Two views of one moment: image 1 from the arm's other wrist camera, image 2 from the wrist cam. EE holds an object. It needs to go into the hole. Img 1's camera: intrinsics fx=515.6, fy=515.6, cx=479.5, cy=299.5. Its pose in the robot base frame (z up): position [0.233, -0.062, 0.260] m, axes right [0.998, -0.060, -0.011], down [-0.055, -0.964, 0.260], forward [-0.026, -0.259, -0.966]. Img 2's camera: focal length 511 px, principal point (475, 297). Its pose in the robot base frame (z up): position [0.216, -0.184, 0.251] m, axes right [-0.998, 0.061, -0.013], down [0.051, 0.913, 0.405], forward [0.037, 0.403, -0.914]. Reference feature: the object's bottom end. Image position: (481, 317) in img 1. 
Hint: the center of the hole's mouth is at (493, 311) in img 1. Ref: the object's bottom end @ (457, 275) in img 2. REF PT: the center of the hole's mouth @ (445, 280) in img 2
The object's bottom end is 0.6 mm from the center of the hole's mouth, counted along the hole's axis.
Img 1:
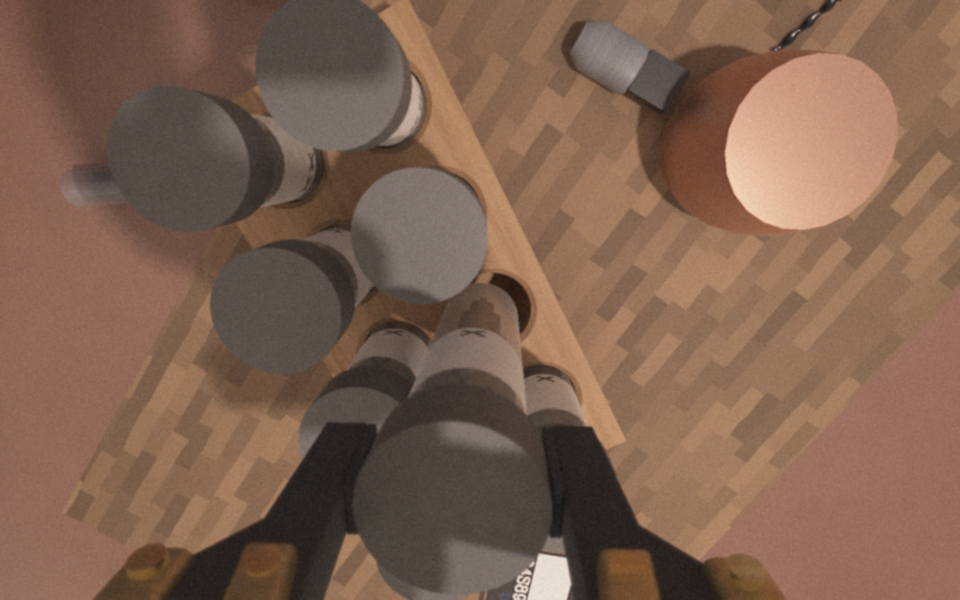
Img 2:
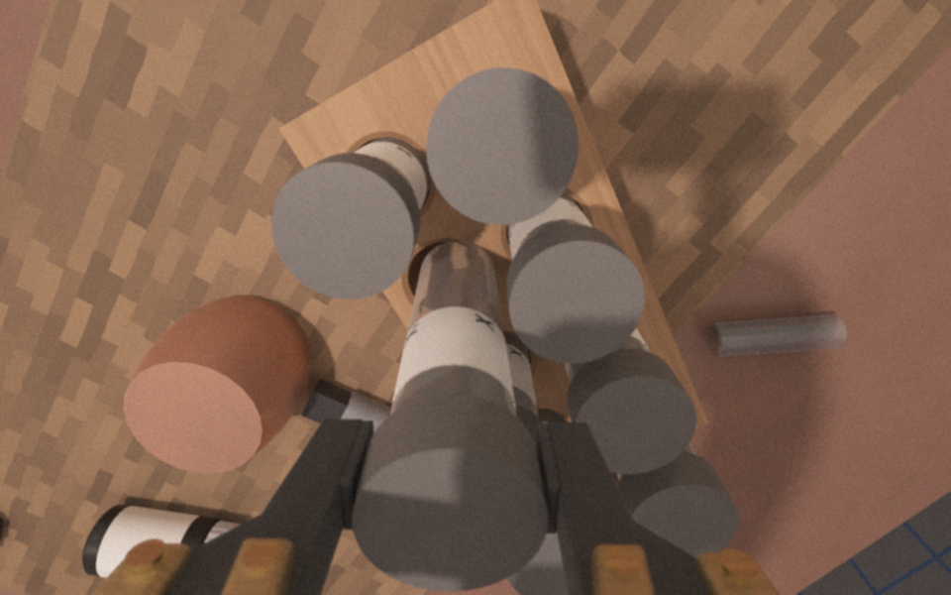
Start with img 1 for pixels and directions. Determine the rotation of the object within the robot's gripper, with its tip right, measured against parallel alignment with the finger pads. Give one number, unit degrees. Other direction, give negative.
+2
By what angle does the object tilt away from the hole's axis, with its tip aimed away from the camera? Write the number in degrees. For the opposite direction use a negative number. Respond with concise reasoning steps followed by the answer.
Tip at (481, 317)
50 mm back along its center line: (473, 369)
If it were straight, that would be at (479, 371)
The difference has a component of 1.6 px towards the camera
At about 3.39 px/mm, that's 1.6 / 3.39 = 0.5 mm
Its back end leans asin(0.5 / 50) = 1° that way, so its tip points away from the camera
=> +1
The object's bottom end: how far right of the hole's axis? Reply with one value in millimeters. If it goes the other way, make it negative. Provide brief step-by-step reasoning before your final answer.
Tip at (481, 317), hole at (493, 311)
Gap along the axis ≈ 0.6 mm
Pushed straight in, it lands at (481, 317)
Its miss has a component of 12.1 px left
Scale that way ≈ 2.72 px/mm
Offset = 12.1 / 2.72 = 4.4 mm
=> -4.4
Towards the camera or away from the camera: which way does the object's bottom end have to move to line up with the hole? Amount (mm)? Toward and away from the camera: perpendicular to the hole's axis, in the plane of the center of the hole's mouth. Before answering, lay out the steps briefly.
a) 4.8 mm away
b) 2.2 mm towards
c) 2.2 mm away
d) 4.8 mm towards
Img 1: tip at (481, 317), hole at (493, 311)
Img 2: tip at (457, 275), hole at (445, 280)
Let g be the gap along the axis, d the offset away from img 1's camera, and s the offset to the right in img 1
s ≈ -4.4 mm
In img 1 it looks 2.1 mm out along the axis: 0.28 g + 0.96 d + 0.04 s = 2.1
In img 2 it looks -2.6 mm out along the axis: 0.38 g - 0.91 d + 0.18 s = -2.6
Solving: g = 0.5 mm, d = 2.2 mm
=> b
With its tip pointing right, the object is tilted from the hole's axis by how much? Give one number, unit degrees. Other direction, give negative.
+2
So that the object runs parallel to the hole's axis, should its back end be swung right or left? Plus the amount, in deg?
right, 2 degrees
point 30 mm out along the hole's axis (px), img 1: (494, 338)
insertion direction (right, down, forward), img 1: [0.01, -0.26, 0.97]
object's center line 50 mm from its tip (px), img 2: (455, 344)
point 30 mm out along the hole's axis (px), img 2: (439, 316)
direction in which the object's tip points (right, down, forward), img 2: [-0.02, -0.41, 0.91]
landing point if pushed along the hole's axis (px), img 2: (457, 274)
